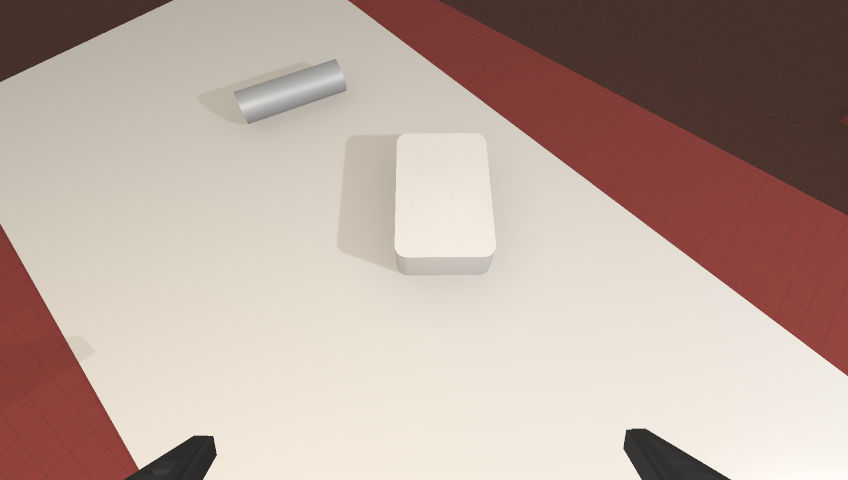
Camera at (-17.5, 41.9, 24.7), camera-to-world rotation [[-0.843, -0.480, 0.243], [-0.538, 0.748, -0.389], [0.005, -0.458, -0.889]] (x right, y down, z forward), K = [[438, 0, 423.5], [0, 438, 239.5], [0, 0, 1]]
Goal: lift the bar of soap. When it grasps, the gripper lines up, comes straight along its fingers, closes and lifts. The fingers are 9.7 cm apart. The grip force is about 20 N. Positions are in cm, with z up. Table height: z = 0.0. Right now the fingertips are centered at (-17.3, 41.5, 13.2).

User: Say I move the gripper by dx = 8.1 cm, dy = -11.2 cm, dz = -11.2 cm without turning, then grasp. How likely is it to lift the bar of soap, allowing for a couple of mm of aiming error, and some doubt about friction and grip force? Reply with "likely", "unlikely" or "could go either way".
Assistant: could go either way
